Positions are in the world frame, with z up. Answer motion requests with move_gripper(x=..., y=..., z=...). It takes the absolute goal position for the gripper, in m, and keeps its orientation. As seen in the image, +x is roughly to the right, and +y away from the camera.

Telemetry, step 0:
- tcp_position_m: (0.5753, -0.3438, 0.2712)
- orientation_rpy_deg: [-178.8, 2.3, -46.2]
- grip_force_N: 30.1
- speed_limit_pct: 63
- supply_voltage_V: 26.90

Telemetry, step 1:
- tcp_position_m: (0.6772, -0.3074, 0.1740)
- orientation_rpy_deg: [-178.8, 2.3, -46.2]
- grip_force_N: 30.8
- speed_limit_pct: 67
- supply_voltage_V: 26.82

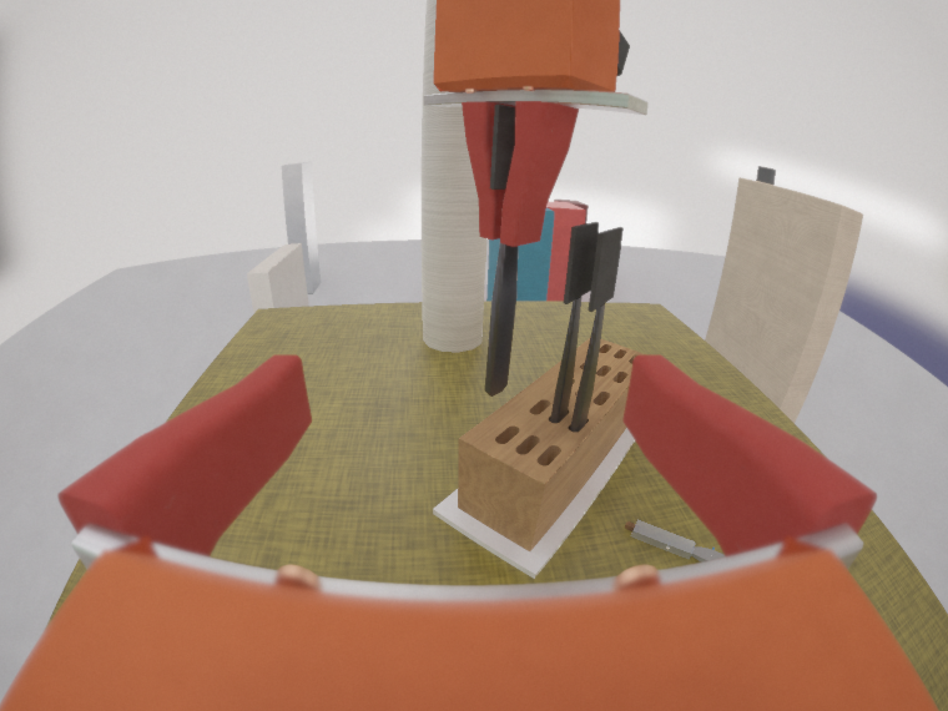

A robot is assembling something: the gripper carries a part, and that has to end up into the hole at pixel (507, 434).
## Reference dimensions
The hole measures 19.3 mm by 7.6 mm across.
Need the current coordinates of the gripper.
(0.6772, -0.3074, 0.1740)
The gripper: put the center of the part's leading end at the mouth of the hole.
move_gripper(x=0.6848, y=-0.3210, z=0.1542)
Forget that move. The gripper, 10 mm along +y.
move_gripper(x=0.6772, y=-0.2974, z=0.1740)
